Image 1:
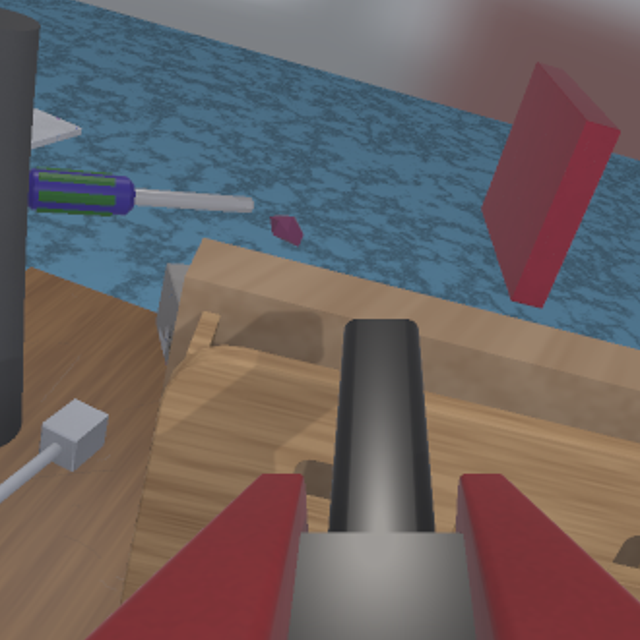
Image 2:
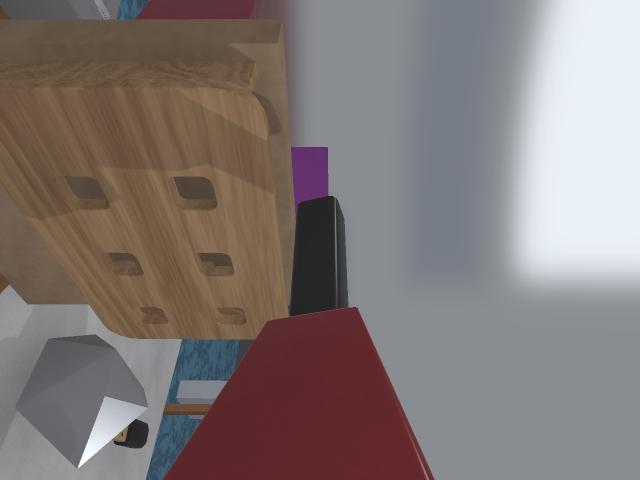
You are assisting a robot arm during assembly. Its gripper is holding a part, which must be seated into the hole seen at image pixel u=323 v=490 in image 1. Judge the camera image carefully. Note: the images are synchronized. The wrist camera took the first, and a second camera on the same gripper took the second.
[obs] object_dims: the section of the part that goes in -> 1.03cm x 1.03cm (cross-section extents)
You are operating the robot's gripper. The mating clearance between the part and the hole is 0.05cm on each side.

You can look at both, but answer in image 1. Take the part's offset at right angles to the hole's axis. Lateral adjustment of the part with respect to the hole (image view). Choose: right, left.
Left

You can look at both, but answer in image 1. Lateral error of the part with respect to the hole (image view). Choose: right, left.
Right

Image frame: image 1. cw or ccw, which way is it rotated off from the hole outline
ccw

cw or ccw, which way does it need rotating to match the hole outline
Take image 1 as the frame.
cw

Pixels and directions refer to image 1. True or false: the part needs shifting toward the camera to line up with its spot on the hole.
False

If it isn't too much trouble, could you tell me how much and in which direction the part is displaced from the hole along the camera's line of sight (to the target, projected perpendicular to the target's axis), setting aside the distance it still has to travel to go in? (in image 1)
32.6 mm toward the camera

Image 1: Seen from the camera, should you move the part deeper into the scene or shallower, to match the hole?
Deeper
